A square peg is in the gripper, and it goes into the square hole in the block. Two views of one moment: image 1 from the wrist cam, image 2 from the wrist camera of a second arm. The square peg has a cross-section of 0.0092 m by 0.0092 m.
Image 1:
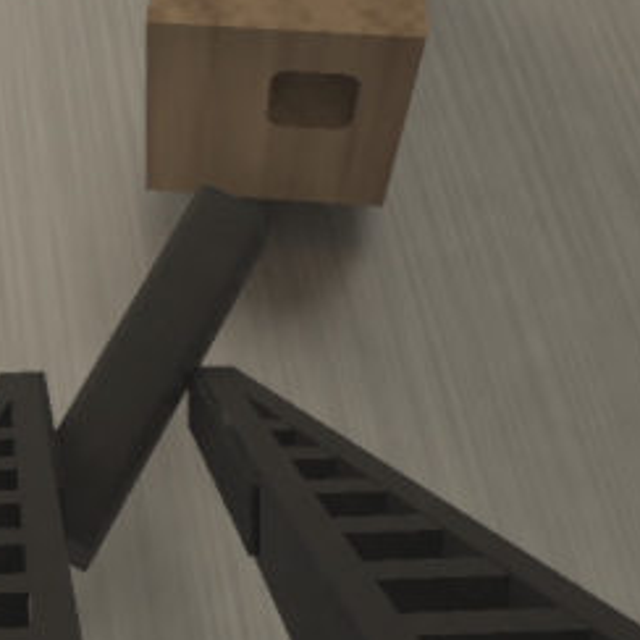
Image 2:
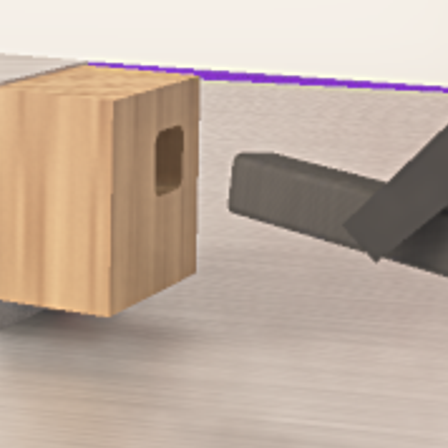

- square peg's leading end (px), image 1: (232, 218)
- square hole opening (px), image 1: (312, 101)
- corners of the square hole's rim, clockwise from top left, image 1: (271, 69), (362, 75), (351, 130), (264, 125)
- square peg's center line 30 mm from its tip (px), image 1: (109, 433)
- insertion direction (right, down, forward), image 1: [0.14, -0.86, 0.50]
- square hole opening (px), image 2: (169, 160)
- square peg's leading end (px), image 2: (251, 182)
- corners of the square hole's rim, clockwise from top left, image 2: (155, 132), (183, 123), (182, 187), (154, 198)
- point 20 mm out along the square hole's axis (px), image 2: (287, 173)
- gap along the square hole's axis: 17.6 mm
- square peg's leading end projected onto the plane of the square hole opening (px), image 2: (145, 170)
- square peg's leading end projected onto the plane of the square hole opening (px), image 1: (241, 97)
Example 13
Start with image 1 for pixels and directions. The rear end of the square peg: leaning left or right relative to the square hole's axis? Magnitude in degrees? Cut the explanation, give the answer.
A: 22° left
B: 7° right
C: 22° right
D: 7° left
A
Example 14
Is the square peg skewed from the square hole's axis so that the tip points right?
yes
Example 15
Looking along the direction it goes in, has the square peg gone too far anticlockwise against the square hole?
No
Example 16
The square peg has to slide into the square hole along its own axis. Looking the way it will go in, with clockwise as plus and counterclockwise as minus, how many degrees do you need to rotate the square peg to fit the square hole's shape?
-5°
